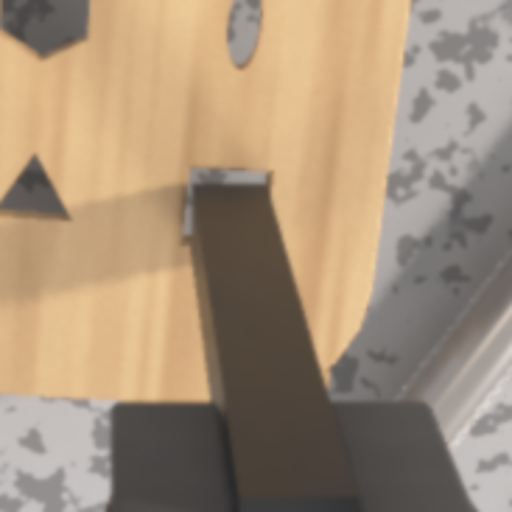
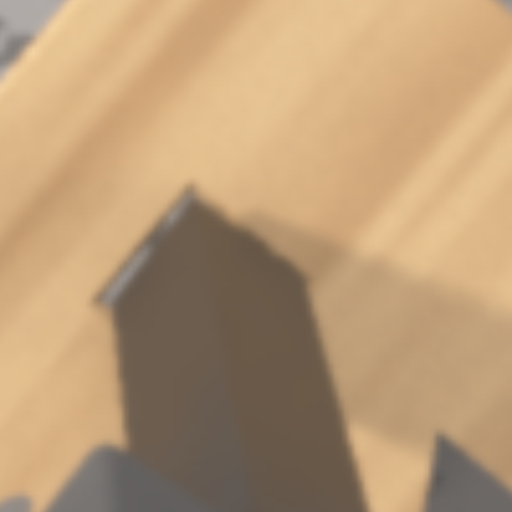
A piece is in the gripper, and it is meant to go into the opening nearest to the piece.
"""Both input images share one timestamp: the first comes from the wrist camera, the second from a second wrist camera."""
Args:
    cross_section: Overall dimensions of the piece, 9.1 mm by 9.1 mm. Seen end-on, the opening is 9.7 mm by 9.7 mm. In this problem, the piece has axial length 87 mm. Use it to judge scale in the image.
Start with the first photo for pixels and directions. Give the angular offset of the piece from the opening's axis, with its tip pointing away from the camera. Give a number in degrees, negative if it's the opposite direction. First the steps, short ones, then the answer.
If it were straight, the piece would be seen about 25° from end-on
It's seen about 17° from end-on
Its back end leans 25 - 17 = 8° nearer to the camera, so its tip points further from the camera
Answer: +8

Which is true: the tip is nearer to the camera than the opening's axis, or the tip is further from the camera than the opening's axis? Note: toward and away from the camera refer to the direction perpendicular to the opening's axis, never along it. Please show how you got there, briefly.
The first photo: tip at (228, 219), opening at (225, 208)
The second photo: tip at (207, 287), opening at (200, 292)
Let g be the gap along the axis, d the offset away from the first photo's camera, and s the offset to the right in the first photo
s ≈ 0.1 mm
In the first photo it looks 1.4 mm out along the axis: 0.42 g + 0.91 d = 1.4
In the second photo it looks -0.1 mm out along the axis: 0.22 g - 0.55 d - 0.81 s = -0.1
Solving: g = 1.7 mm, d = 0.7 mm
Answer: further
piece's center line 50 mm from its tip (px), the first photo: (260, 373)
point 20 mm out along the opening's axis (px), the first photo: (239, 281)
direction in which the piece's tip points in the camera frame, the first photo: [0.00, -0.22, 0.97]
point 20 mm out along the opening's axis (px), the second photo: (238, 354)
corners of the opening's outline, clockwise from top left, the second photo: (192, 192), (302, 282), (209, 392), (99, 303)
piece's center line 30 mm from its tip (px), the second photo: (236, 444)
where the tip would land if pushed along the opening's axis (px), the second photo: (203, 282)
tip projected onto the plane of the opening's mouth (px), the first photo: (227, 213)

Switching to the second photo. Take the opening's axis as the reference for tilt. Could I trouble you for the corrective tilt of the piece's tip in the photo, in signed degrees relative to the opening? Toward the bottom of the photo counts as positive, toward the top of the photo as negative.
+7°

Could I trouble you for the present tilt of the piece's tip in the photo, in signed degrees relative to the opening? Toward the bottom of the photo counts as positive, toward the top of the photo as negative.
-7°

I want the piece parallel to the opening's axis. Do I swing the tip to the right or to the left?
left
